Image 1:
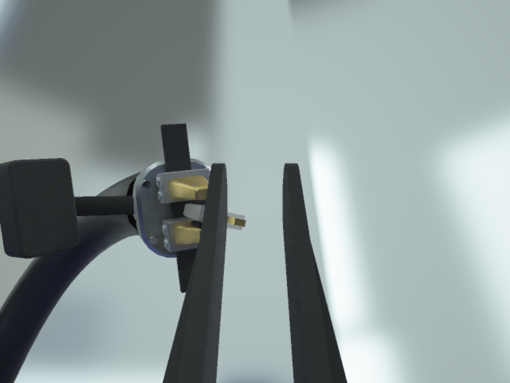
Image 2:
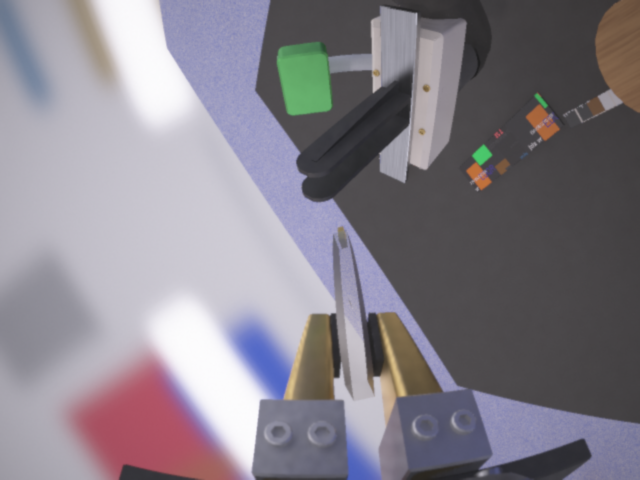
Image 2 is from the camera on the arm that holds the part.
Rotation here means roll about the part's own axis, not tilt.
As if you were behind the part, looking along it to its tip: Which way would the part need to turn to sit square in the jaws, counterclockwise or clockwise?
clockwise
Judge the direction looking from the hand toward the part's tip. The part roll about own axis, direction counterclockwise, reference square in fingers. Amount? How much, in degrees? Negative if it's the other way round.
20
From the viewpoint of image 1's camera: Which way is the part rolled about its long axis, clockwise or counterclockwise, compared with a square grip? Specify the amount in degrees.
clockwise, 20°
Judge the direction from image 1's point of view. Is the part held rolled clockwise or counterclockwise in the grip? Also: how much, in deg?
clockwise, 20°
